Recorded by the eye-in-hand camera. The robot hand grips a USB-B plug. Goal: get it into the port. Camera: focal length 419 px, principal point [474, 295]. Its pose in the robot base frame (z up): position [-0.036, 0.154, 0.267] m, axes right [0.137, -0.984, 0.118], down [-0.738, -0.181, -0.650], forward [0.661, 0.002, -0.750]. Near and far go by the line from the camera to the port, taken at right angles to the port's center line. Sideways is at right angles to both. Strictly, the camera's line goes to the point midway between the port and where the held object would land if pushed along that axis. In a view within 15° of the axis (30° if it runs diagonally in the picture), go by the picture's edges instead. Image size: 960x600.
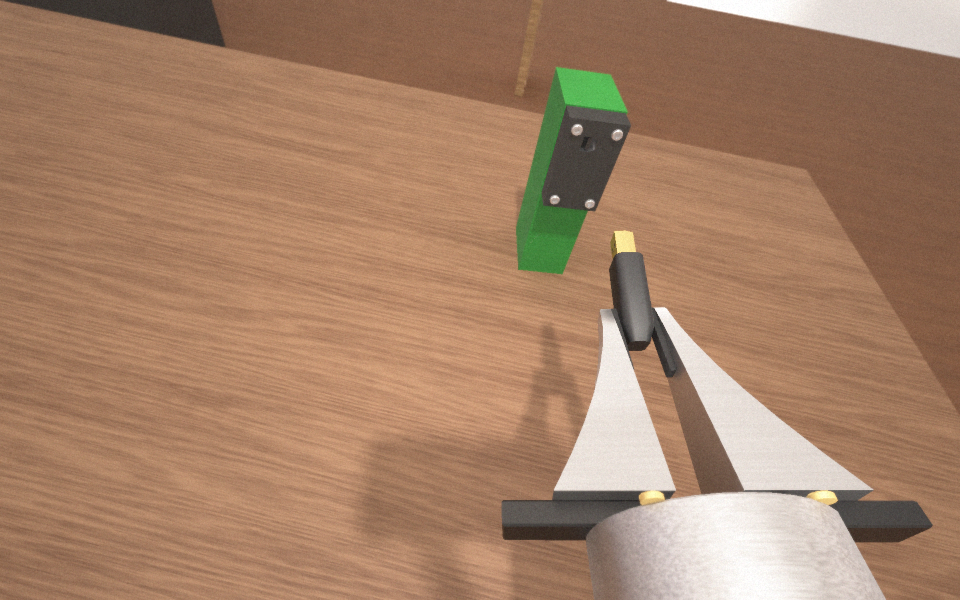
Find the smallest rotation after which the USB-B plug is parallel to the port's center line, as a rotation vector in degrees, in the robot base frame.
[-1, 13, -1]

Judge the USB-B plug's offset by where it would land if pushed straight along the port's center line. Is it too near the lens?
Yes

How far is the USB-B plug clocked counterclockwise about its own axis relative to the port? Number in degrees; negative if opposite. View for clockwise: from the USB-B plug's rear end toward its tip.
+10.8

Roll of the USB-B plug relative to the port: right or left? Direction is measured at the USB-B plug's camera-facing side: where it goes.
Left
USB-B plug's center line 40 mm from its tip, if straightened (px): [645, 314]

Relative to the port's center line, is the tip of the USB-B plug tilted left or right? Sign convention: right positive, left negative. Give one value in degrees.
+6.7

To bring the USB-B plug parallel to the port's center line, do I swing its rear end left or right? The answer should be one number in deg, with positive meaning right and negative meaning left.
+6.7

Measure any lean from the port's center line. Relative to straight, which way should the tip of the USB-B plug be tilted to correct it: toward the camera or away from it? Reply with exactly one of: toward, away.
away
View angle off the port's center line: 31.5°

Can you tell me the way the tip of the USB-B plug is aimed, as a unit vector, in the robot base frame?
[0.97, 0.12, 0.23]
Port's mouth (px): [588, 144]
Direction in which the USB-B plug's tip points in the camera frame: [0.04, -0.88, 0.46]
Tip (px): [621, 236]

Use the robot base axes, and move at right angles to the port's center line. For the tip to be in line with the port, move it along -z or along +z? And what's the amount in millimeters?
-z, 4.4 mm
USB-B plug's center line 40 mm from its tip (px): [634, 328]
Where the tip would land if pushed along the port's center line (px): [591, 136]

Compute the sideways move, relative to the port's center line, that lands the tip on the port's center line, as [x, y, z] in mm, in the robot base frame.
[0.0, -0.3, -4.4]
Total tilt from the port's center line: 13.5°
